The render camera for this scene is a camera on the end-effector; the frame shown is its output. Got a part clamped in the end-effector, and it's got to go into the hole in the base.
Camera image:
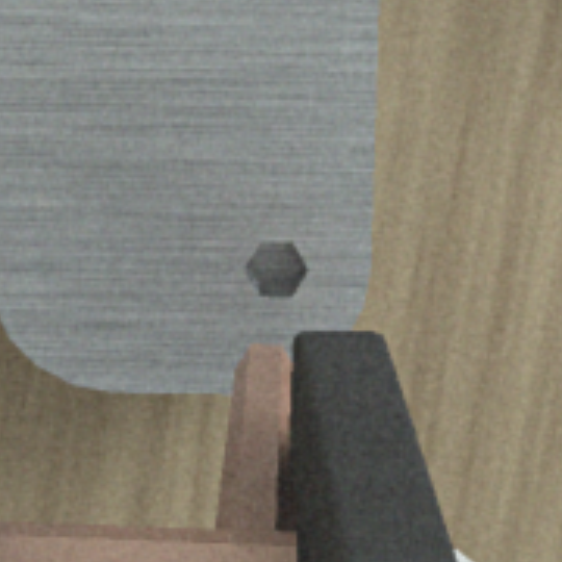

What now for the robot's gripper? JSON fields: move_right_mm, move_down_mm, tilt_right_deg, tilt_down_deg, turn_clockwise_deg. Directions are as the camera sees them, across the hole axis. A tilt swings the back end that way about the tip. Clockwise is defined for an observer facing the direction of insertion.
{"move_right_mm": 1.2, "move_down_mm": -6.6, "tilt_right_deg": 3, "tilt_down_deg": 0, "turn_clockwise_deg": 0}
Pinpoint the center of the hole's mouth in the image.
(276, 269)
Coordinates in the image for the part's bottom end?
(265, 369)
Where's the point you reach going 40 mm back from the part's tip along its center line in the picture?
(255, 518)
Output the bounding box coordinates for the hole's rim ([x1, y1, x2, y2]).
[245, 242, 306, 297]
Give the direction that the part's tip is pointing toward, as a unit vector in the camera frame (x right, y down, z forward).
[0.08, -0.17, 0.98]
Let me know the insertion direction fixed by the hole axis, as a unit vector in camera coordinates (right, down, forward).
[0.03, -0.18, 0.98]
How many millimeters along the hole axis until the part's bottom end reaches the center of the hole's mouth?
Hard to tell from nearly end-on: probably 0 to 17 mm. A side view would help.
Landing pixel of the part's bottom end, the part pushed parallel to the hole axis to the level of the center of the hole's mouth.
(261, 341)
